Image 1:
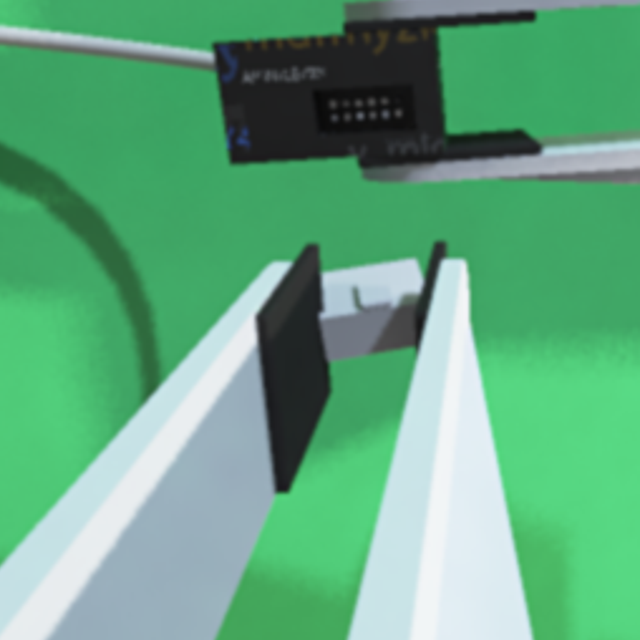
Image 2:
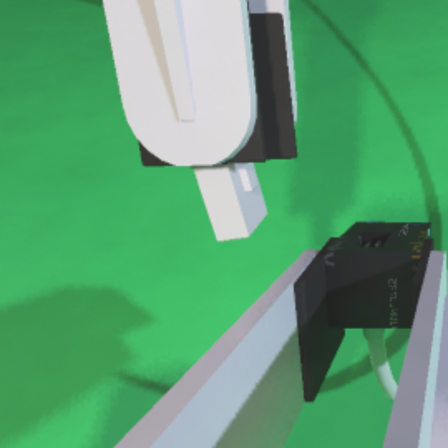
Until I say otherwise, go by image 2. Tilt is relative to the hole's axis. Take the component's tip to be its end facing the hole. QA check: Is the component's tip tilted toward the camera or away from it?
The tip is tilted 7° away from the camera.
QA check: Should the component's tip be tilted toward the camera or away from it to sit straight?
The tip should be tilted 7° toward the camera.
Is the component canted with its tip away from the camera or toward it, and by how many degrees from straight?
Tip away from the camera, 7°
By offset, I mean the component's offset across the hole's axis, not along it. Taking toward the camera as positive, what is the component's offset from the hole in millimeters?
-8.6 mm
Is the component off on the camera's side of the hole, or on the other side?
the other side
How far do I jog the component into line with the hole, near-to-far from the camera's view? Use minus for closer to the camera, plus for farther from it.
-8.6 mm
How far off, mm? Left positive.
26.0 mm
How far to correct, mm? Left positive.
-26.0 mm
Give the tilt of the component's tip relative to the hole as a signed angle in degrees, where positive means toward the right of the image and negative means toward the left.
+11°
